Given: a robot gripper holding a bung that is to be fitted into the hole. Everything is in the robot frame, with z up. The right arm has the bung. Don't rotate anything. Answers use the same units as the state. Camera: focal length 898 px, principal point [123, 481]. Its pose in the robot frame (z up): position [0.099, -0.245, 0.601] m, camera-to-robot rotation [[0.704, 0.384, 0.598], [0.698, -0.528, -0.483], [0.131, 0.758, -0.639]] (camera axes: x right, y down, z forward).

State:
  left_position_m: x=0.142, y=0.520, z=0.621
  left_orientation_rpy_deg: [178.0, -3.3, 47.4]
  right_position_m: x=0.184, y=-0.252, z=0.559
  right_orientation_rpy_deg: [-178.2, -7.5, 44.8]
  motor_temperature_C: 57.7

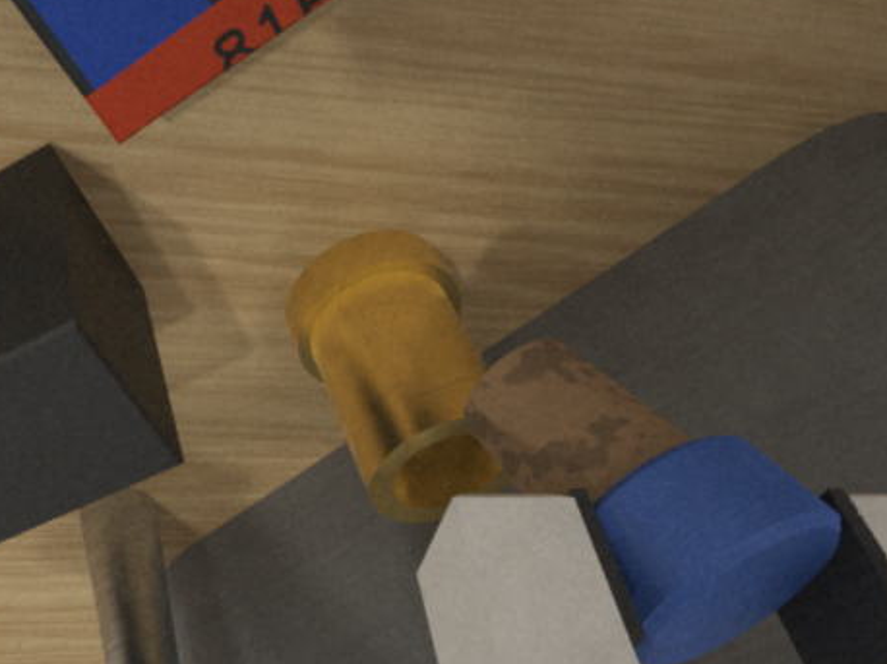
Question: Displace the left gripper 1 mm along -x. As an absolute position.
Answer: x=0.141, y=0.520, z=0.621

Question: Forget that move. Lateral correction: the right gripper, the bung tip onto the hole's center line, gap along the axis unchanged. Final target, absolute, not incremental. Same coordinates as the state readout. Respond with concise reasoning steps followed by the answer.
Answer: Now at x=0.184, y=-0.252, z=0.559
Move by x=0.019, y=-0.015, z=0.000
x: 0.184 + 0.019 = 0.203
y: -0.252 - 0.015 = -0.267
z: 0.559 + 0.000 = 0.559
Answer: x=0.203, y=-0.267, z=0.559
